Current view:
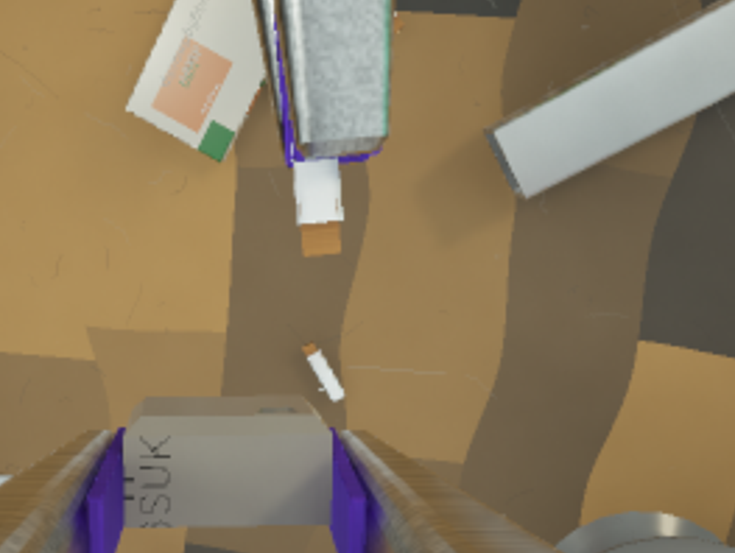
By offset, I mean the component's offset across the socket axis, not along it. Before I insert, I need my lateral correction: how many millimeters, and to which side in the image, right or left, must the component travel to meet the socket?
6.5 mm, left

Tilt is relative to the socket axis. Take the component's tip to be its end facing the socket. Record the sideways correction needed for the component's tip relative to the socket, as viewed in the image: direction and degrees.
Left, 5.6°

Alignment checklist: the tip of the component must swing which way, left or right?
left

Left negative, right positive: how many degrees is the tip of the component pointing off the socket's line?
5.6°
